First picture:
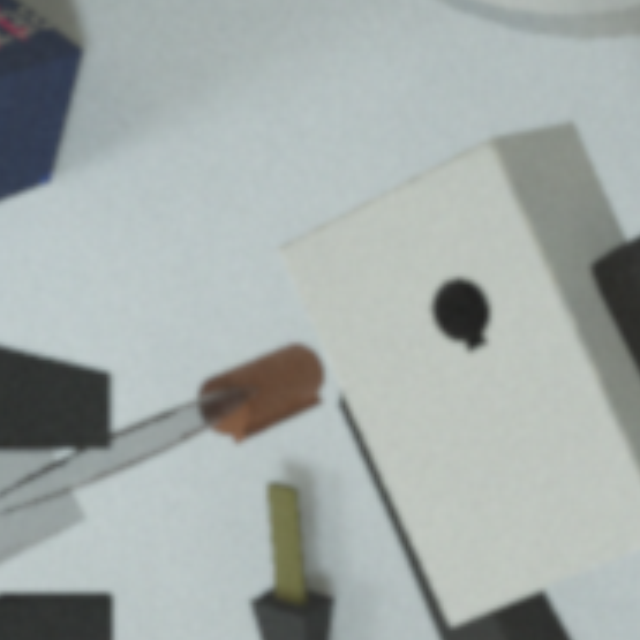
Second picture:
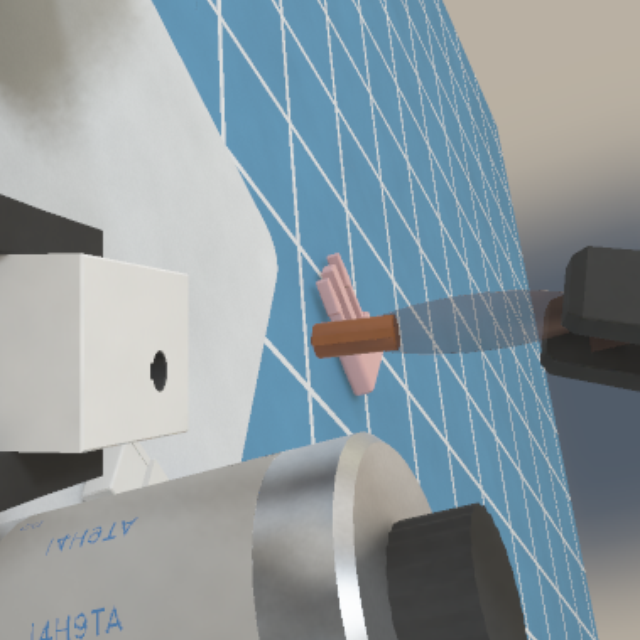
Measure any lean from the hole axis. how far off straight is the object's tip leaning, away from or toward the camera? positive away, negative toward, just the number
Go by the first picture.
-6°
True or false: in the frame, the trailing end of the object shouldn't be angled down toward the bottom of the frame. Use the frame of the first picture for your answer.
True
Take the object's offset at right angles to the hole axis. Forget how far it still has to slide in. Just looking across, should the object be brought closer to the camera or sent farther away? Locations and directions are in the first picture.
closer
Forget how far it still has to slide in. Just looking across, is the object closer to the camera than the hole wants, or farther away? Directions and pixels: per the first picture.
farther away
